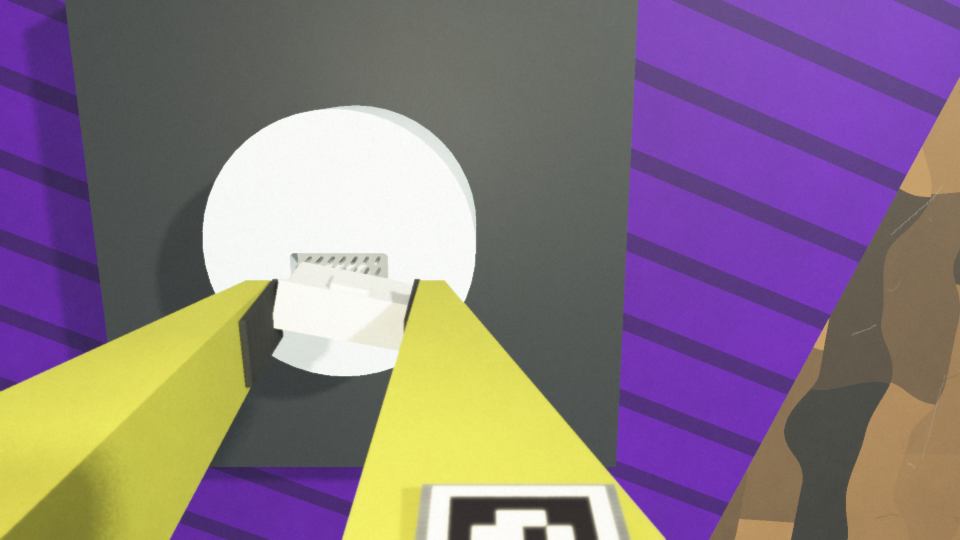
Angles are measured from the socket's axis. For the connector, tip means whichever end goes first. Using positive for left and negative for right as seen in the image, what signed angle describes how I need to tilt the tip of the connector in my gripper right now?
-5°

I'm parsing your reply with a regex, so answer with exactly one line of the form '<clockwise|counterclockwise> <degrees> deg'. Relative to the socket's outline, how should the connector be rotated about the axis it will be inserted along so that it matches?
counterclockwise 13 deg

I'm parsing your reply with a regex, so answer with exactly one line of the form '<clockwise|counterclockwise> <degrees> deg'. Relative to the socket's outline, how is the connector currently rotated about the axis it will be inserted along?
clockwise 13 deg

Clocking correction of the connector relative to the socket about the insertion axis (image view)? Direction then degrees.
CCW 13 deg

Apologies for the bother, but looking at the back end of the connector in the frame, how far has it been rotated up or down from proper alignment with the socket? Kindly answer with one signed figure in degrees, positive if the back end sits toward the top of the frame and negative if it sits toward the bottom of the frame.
+2°

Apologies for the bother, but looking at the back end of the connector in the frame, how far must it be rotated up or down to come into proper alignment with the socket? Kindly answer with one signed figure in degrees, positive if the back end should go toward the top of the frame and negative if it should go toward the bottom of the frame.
-2°

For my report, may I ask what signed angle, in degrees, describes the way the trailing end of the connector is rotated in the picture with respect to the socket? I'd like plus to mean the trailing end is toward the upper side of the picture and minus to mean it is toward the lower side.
+2°

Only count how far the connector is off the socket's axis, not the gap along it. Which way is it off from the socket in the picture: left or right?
Right

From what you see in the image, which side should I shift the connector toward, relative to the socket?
The left

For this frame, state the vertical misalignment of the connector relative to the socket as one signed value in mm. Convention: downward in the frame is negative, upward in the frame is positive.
+2.9 mm

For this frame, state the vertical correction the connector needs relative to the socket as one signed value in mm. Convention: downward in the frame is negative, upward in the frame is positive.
-2.9 mm

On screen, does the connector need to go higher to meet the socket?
No

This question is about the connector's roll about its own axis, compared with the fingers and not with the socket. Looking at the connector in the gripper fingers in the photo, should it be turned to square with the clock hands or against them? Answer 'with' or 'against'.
against

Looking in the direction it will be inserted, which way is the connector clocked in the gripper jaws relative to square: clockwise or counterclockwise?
Clockwise
